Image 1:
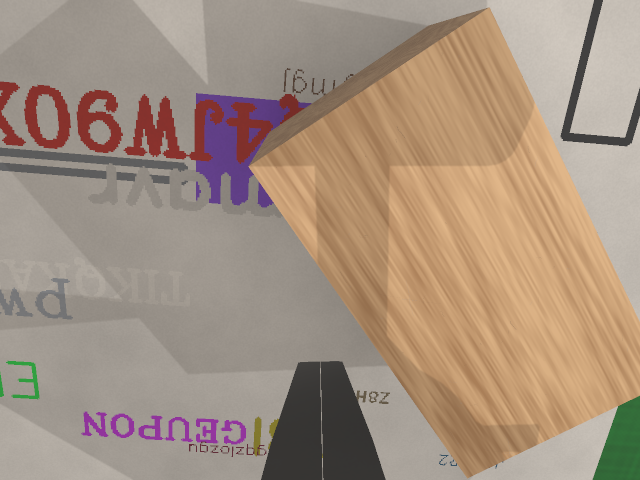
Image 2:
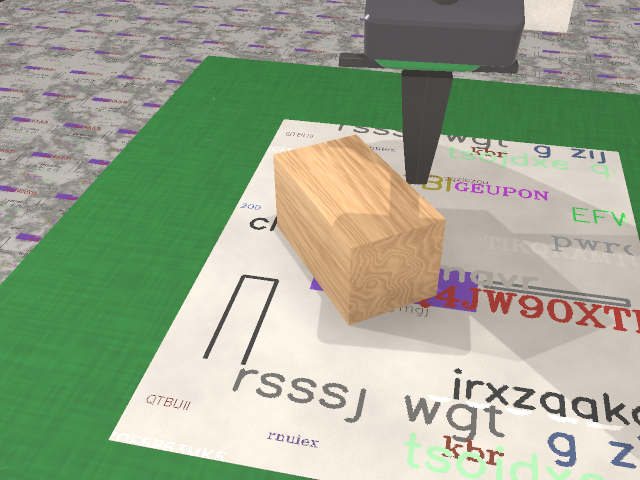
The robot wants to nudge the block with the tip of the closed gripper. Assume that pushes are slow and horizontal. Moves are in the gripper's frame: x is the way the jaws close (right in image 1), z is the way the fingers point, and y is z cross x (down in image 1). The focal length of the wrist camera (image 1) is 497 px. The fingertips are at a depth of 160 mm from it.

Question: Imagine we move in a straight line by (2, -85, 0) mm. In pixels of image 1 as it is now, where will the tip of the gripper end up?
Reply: (320, 93)

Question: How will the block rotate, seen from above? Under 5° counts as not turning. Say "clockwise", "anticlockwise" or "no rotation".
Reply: clockwise

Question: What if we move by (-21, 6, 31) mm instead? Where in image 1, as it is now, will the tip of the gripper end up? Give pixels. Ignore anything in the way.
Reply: (265, 334)

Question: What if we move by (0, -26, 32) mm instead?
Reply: (317, 255)
